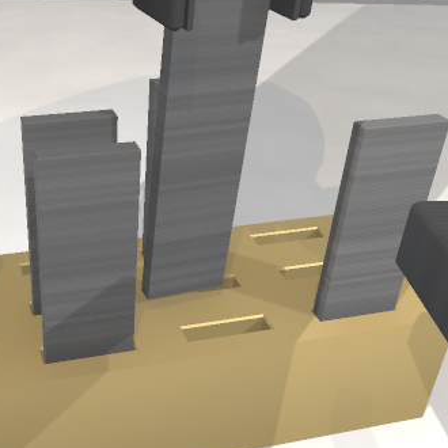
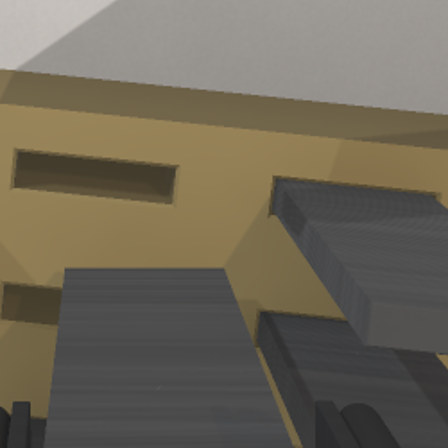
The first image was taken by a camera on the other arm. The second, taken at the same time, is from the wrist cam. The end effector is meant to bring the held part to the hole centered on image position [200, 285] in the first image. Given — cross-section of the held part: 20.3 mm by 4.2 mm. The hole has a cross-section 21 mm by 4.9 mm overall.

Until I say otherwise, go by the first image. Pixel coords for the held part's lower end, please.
(182, 288)
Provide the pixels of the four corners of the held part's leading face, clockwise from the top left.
(141, 291), (214, 276), (222, 286), (148, 301)
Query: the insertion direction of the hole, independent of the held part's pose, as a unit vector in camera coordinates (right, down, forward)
[-0.01, 0.85, 0.53]
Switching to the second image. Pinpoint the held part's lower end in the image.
(144, 283)
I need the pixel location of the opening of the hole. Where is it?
(80, 311)
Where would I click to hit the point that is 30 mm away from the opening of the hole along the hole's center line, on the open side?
(82, 400)
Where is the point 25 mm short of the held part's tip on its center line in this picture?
(152, 345)
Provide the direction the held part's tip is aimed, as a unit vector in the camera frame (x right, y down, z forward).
[0.06, -0.05, 1.00]
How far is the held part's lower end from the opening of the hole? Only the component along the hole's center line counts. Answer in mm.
4.4 mm
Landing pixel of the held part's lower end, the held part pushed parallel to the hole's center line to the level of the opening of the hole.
(142, 273)
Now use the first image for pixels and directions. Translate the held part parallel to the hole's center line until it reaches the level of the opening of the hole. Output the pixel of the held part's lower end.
(180, 302)
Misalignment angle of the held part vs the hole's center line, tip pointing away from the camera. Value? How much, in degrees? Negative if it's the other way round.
1
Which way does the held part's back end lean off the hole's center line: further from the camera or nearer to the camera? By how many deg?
1° nearer
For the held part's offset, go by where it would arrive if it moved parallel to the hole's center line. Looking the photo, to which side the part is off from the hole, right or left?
Left
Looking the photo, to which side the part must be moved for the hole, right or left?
Right
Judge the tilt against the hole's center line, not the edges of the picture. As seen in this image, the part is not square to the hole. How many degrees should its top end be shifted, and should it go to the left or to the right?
2 degrees, to the left
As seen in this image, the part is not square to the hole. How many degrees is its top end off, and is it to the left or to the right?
2 degrees, to the right
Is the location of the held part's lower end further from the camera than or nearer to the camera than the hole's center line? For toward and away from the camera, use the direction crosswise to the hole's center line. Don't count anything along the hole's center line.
nearer
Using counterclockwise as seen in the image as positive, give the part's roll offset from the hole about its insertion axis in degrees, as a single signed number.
7
